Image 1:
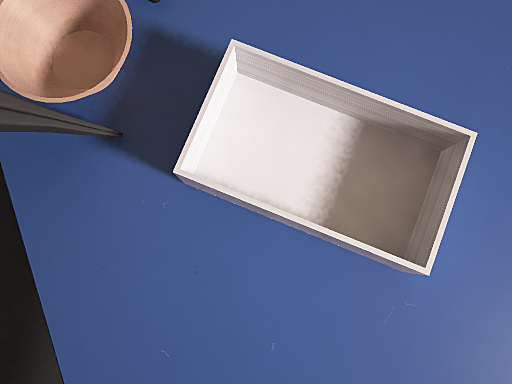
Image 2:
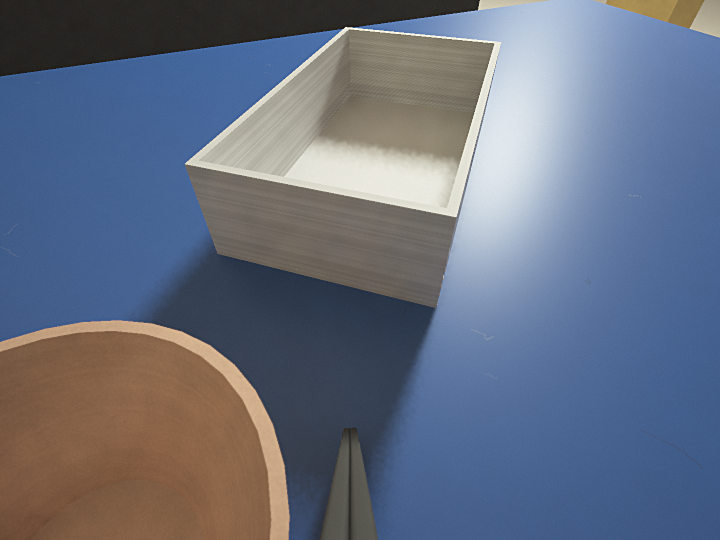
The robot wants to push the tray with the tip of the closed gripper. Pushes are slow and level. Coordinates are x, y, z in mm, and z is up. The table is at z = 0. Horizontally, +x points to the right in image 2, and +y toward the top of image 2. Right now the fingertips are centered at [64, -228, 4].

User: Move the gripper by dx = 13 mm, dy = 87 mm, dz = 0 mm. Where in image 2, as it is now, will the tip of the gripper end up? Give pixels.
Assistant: [380, 251]

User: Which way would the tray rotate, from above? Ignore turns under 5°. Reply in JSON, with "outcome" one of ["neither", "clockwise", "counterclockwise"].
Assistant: {"outcome": "neither"}
